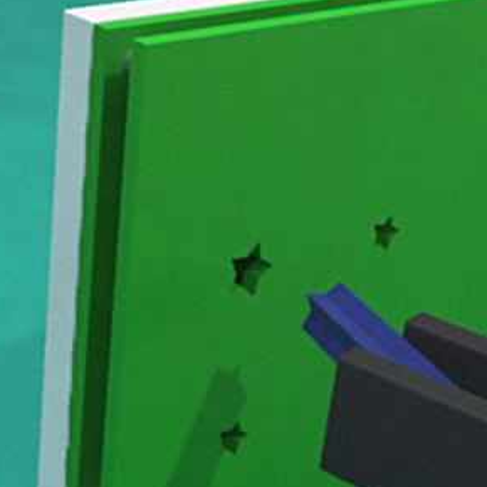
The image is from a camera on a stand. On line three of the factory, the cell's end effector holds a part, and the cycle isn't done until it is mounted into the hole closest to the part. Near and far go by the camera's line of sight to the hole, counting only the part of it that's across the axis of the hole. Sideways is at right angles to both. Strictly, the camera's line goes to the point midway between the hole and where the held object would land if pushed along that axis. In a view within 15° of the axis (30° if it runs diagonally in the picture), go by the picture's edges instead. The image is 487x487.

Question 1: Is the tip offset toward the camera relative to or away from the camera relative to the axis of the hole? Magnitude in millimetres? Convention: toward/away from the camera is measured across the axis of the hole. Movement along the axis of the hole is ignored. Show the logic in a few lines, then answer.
Tip at (325, 308), hole at (249, 271)
Gap along the axis ≈ 14.2 mm
Pushed straight in, it lands at (254, 270)
Its miss has a component of 4.1 px away from the camera
Scale that way ≈ 4.53 px/mm
Offset = 4.1 / 4.53 = 0.9 mm
Answer: away, 0.9 mm
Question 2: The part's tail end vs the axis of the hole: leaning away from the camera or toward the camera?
toward
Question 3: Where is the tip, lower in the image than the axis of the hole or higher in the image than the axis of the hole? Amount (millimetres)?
higher, 0.5 mm
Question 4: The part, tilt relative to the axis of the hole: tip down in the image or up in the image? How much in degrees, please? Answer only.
up, 9°
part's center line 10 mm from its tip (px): (358, 339)
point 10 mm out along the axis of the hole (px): (298, 297)
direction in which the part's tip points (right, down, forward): [-0.25, -0.29, 0.92]
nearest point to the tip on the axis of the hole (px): (320, 309)
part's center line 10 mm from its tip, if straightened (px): (380, 337)
